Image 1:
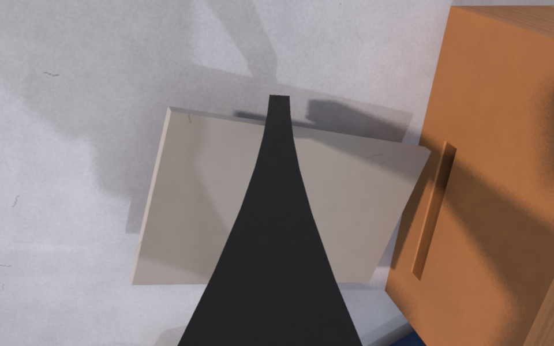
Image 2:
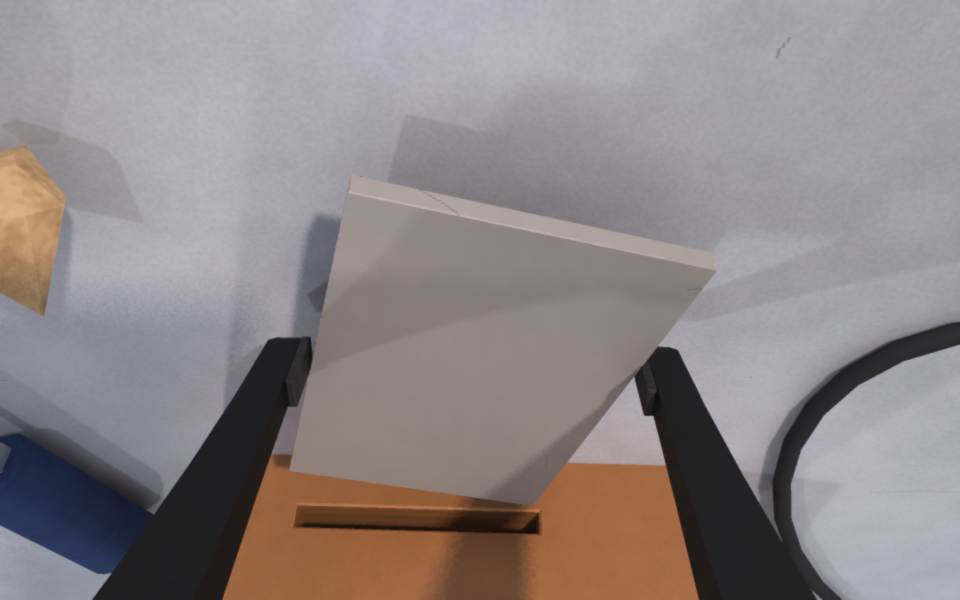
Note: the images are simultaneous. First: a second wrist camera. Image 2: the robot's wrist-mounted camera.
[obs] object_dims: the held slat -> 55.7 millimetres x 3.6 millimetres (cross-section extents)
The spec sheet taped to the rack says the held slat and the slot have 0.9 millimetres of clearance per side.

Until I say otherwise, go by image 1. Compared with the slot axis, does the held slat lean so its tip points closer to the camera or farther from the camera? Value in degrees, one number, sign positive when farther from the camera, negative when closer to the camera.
+10
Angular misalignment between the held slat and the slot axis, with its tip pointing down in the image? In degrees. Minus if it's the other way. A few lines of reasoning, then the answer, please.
Tip at (396, 218)
50 mm back along its center line: (271, 210)
If it were straight, that would be at (263, 240)
The difference has a component of 27.8 px up in the image
At about 3.15 px/mm, that's 27.8 / 3.15 = 8.8 mm
Its back end leans asin(8.8 / 50) = 10° that way, so its tip points down in the image
Final answer: +10
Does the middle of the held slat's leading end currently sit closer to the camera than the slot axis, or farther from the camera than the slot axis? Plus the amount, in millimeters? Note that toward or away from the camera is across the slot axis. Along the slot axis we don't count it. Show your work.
Image 1: tip at (396, 218), slot at (431, 216)
Image 2: tip at (415, 481), slot at (417, 518)
Let g be the gap along the axis, d the offset away from image 1's camera, and s the offset downward in image 1
s ≈ -1.6 mm
In image 1 it looks 12.0 mm out along the axis: 0.81 g + 0.58 d = 12.0
In image 2 it looks 0.3 mm across the axis (right is positive): -0.51 d - 0.86 s = 0.3
Solving: g = 13.3 mm, d = 2.1 mm
Final answer: Farther, 2.1 mm
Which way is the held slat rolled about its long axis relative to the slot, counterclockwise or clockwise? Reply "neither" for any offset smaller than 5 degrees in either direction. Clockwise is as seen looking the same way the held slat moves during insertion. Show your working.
Across its tip, its midline runs from (367, 279) to (428, 149)
Matched to the slot, that would run from (367, 279) to (428, 149)
So it's rolled about 0°
Final answer: neither
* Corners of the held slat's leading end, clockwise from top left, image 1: (425, 146), (431, 151), (369, 282), (365, 275)
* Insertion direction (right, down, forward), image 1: [0.94, -0.12, 0.32]
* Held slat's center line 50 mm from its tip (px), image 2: (472, 364)
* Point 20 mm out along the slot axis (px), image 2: (413, 478)
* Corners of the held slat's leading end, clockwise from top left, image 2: (291, 456), (532, 491), (532, 506), (289, 471)
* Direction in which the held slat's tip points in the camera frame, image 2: [-0.27, 0.59, 0.76]
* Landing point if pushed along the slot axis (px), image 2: (417, 507)
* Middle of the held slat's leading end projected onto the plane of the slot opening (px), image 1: (426, 212)
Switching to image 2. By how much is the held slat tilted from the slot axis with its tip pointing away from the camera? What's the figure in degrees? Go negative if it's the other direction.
+4
